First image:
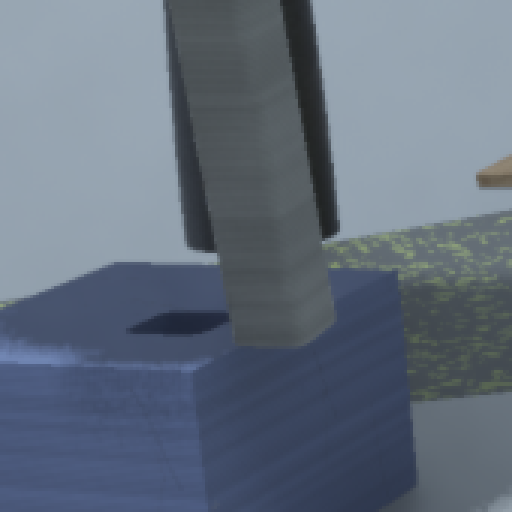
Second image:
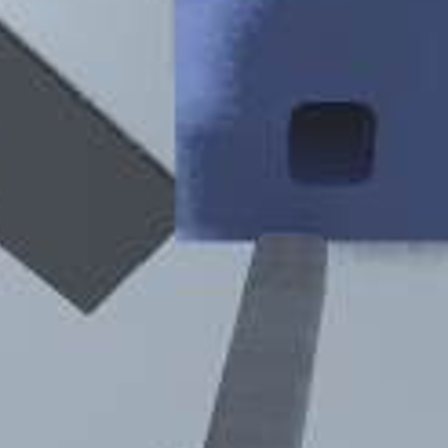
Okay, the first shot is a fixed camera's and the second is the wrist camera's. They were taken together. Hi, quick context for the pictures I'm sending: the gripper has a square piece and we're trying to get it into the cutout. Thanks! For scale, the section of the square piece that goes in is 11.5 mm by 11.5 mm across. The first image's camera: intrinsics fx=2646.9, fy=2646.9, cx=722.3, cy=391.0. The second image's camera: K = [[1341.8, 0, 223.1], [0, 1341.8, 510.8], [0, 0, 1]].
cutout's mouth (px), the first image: (183, 323)
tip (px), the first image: (285, 331)
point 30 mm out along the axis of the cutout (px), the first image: (158, 112)
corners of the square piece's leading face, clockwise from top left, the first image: (228, 346), (269, 314), (342, 316), (302, 348)
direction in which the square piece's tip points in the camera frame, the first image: [0.11, 0.92, 0.39]
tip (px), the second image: (291, 266)
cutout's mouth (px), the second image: (331, 144)
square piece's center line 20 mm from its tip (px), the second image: (278, 330)
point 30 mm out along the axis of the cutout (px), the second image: (346, 235)
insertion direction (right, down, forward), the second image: [0.00, -0.62, 0.79]
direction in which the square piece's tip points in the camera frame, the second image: [0.13, -0.61, 0.78]
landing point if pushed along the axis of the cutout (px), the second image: (290, 263)
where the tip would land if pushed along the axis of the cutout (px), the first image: (286, 337)
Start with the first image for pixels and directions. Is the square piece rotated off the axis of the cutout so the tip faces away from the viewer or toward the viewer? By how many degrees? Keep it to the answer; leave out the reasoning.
away, 6 degrees
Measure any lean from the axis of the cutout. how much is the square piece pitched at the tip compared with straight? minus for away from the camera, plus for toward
-6°
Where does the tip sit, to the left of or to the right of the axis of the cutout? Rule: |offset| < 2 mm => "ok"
right
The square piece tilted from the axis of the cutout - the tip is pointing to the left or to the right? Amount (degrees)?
right, 4 degrees
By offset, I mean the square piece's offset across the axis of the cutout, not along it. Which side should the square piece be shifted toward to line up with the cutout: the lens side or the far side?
the far side
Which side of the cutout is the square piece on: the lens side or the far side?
the lens side
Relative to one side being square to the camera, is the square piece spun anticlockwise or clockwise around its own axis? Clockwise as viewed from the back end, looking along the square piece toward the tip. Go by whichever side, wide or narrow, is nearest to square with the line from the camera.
clockwise
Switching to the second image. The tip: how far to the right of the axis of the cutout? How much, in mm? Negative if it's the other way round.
-8
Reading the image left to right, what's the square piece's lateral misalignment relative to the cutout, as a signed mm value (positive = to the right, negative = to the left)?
-8 mm
